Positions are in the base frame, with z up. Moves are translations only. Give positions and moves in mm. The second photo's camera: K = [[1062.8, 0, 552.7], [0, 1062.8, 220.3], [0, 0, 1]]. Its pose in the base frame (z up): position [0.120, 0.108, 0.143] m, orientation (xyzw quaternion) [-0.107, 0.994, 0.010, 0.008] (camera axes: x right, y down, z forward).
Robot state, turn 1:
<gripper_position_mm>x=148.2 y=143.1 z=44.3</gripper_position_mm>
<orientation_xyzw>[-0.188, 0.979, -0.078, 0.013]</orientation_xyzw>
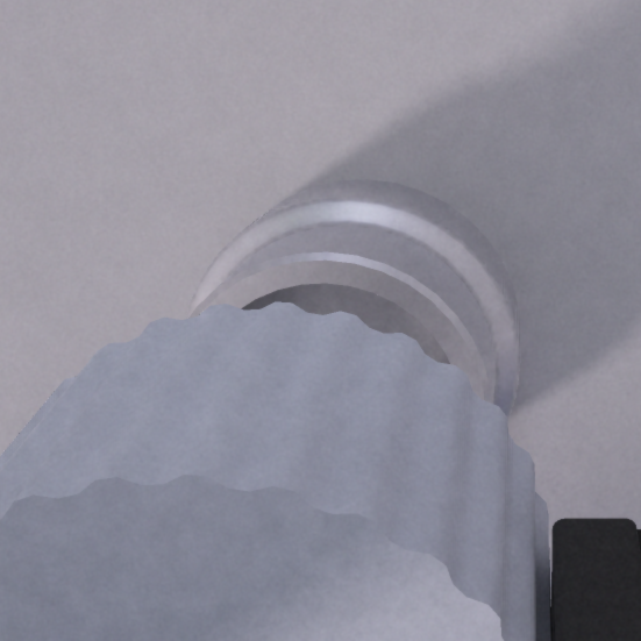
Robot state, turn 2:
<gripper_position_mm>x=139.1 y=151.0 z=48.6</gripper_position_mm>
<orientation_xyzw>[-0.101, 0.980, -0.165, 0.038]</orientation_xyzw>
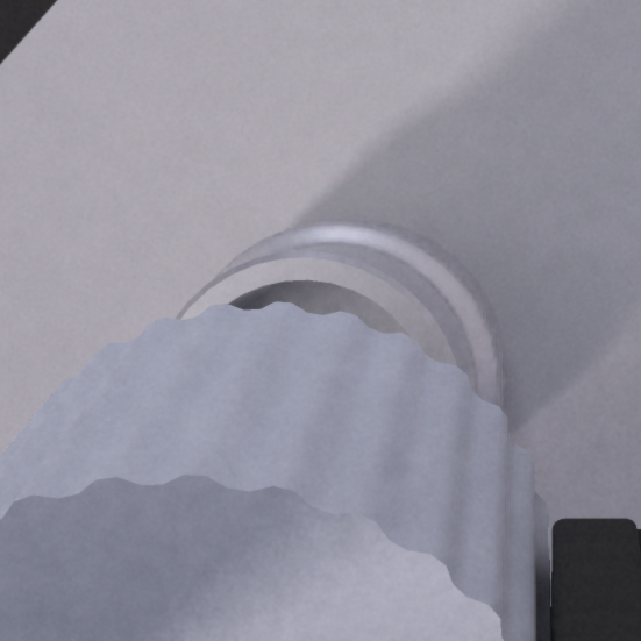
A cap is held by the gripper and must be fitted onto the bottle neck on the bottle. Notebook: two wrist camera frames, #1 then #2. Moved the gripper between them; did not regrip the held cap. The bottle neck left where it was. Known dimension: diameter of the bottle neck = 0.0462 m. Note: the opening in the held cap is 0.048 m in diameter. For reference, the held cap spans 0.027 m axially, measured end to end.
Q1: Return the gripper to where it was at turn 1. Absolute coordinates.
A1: x=148.2 y=143.1 z=44.3
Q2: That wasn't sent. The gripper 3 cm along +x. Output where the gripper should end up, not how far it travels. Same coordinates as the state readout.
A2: x=169.1 y=151.0 z=48.6
